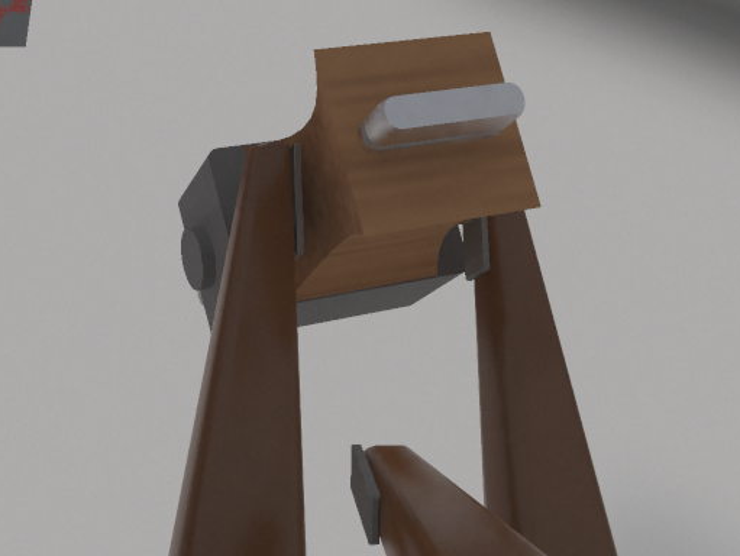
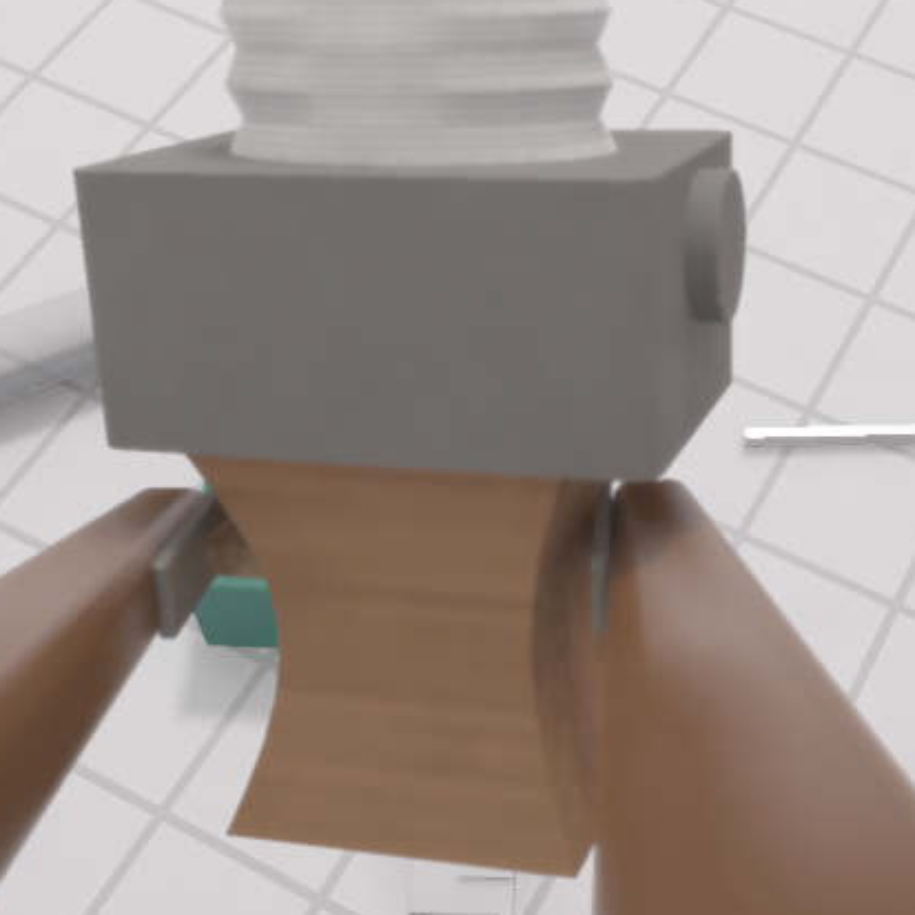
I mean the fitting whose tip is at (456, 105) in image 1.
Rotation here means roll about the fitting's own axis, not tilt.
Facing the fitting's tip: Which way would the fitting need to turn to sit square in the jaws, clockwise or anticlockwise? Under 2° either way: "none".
Clockwise
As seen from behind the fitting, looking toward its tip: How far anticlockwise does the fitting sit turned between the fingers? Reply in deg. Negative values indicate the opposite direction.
-14
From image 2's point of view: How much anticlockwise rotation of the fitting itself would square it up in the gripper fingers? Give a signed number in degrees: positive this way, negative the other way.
14
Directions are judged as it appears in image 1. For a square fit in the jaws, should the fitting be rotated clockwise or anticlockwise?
Clockwise
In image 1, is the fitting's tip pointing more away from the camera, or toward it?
Toward
